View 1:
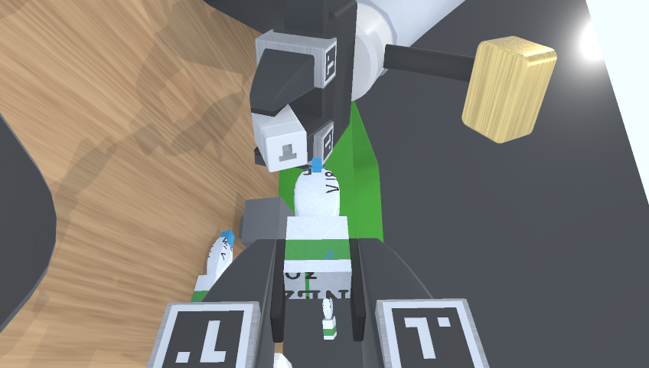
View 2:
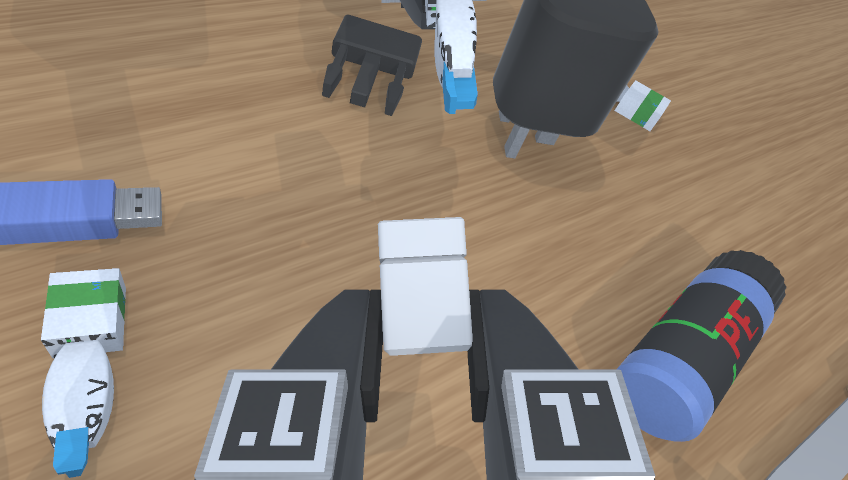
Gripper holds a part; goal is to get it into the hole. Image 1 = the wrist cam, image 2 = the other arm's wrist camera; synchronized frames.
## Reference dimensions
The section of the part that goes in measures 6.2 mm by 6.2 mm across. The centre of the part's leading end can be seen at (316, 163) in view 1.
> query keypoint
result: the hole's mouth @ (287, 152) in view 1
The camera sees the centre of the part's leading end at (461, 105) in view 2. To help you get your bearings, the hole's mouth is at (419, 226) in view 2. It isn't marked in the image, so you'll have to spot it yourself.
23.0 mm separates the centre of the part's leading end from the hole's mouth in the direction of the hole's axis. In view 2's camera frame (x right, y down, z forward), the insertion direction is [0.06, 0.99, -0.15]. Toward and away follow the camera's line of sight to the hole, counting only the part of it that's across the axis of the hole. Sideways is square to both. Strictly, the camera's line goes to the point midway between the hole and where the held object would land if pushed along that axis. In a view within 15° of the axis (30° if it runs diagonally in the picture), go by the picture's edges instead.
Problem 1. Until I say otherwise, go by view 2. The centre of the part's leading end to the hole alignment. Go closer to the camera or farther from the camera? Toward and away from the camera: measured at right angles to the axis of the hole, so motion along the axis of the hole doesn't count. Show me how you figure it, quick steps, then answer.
View 2: leading end at (461, 105), hole at (419, 226)
View 1: leading end at (316, 163), hole at (287, 152)
Let g be the gap along the axis, d the offset away from view 2's camera, and s the offset to the right in view 2
s ≈ 9.8 mm
In view 2 it looks 23.2 mm out along the axis: 0.98 g - 0.19 d + 0.01 s = 23.2
In view 1 it looks 6.7 mm across the axis (right is positive): -0.9 d + 0.43 s = 6.7
Solving: g = 23.0 mm, d = -2.8 mm
So: Farther
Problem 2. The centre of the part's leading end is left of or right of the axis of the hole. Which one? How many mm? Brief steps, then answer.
Leading end at (461, 105), hole at (419, 226)
Gap along the axis ≈ 23.0 mm
Pushed straight in, it lands at (470, 220)
Its miss has a component of 51.1 px right
Scale that way ≈ 5.22 px/mm
Offset = 51.1 / 5.22 = 9.8 mm
So: Right, 9.8 mm
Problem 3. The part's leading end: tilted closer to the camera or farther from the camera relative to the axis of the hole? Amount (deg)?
Closer, 20°
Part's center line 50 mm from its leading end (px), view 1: (317, 284)
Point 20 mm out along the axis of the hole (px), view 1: (304, 183)
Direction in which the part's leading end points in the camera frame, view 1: [-0.02, -0.62, 0.78]
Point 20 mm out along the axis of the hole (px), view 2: (413, 128)
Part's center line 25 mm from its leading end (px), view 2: (452, 17)
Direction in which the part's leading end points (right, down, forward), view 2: [0.05, 0.88, -0.48]
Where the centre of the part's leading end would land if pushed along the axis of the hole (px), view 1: (295, 129)
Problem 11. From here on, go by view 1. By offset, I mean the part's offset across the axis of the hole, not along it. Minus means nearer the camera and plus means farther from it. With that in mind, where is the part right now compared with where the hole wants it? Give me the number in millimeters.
-7.4 mm
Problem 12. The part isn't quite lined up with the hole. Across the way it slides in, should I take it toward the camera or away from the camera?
away
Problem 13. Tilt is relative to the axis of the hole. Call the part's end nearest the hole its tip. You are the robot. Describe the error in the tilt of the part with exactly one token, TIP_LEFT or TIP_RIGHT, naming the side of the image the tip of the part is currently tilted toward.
TIP_RIGHT
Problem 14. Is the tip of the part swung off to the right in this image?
Yes.
